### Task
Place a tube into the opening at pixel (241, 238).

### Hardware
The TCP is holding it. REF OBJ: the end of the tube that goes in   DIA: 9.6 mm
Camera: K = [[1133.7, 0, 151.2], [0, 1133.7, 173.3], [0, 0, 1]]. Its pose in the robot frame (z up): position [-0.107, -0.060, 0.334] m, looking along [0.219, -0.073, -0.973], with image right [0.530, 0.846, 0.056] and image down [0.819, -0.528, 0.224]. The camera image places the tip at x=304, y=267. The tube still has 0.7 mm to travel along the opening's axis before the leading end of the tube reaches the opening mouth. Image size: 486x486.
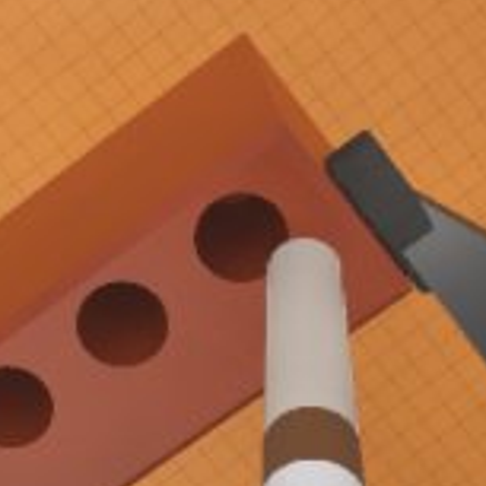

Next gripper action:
Tilt the tube's tail end 6.6° right and 4.6° to the near side, pivoting on its tip. Shift the tube 7.1 mm left and 5.9 mm to the near side. Then push it straight in.

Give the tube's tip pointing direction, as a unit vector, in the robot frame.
[-0.04, 0.22, -0.98]

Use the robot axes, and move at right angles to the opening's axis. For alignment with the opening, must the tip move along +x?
no

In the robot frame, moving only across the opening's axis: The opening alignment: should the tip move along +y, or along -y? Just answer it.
-y

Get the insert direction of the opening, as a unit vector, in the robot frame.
[0.00, 0.09, -1.00]

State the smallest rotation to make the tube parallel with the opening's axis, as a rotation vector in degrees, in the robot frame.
[-8, -2, 0]

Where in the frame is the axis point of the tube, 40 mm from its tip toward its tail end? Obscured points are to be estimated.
x=311, y=445

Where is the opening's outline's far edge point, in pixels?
x=252, y=281

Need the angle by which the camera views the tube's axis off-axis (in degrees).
26.2°

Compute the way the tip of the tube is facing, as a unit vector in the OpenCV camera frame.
[0.11, -0.37, 0.92]

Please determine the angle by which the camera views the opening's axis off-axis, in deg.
19.0°

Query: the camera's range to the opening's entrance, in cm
15.1 cm

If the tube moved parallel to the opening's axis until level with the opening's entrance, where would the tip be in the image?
x=303, y=265

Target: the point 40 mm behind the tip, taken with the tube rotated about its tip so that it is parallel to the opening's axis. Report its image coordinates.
x=349, y=408
